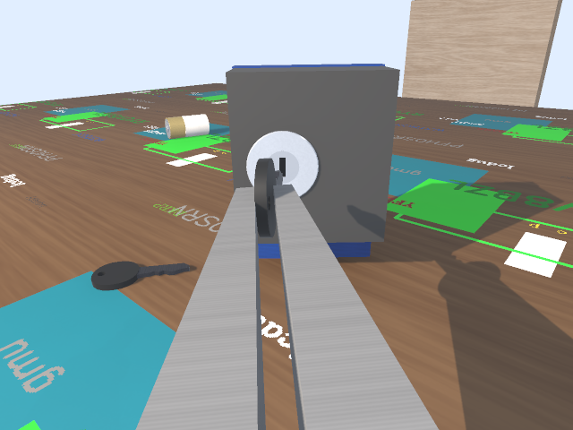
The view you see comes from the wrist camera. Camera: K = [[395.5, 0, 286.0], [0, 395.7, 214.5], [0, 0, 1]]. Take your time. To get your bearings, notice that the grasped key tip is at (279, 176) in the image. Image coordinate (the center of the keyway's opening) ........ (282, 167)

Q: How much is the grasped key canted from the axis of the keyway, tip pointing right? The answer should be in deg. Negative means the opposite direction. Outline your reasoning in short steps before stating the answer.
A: Tip at (279, 176)
30 mm back along its center line: (269, 193)
If it were straight, that would be at (278, 206)
The difference has a component of 9.6 px left
At about 3.3 px/mm, that's 9.6 / 3.3 = 2.9 mm
Its back end leans asin(2.9 / 30) = 6° that way, so its tip points right
Answer: 6
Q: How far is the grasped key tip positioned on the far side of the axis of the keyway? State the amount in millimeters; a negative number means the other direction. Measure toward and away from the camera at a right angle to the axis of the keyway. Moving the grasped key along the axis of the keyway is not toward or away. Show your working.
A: Tip at (279, 176), keyway at (282, 167)
Gap along the axis ≈ 19.6 mm
Pushed straight in, it lands at (280, 162)
Its miss has a component of 5.4 px to the near side
Scale that way ≈ 2.3 px/mm
Offset = 5.4 / 2.3 = 2.3 mm
Answer: -2.3
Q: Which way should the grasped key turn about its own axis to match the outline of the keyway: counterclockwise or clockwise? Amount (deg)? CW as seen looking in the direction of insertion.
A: clockwise, 2 degrees
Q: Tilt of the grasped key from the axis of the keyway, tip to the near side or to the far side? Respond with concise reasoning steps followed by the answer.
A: If it were straight, the grasped key would be seen about 18° from end-on
It's seen about 11° from end-on
Its back end leans 18 - 11 = 7° to the near side, so its tip points to the far side
Answer: far side
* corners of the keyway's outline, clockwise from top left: (279, 157), (285, 157), (285, 177), (279, 177)
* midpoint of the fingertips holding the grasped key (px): (264, 191)
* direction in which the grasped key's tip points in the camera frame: [0.09, -0.26, 0.96]
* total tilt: 10 degrees
